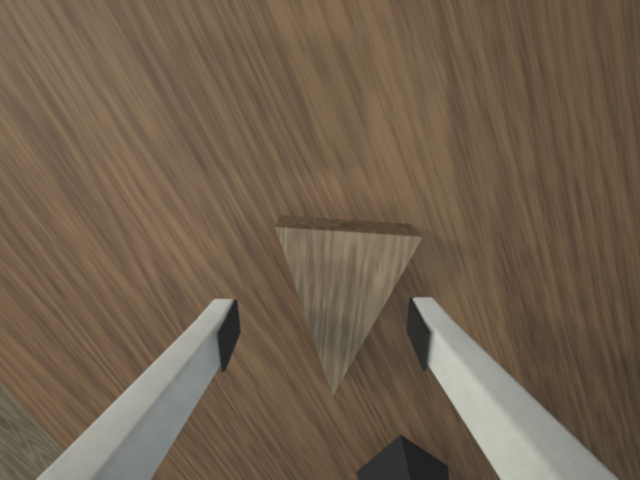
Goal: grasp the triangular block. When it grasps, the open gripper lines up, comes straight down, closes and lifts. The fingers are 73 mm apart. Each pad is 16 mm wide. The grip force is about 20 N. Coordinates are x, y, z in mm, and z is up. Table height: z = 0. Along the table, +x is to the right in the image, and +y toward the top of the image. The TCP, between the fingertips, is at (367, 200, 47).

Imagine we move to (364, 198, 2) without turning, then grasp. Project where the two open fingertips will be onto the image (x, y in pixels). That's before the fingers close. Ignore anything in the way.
(251, 275) and (381, 274)

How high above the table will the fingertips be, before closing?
2 mm

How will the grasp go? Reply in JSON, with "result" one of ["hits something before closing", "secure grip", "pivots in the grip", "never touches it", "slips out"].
{"result": "hits something before closing"}
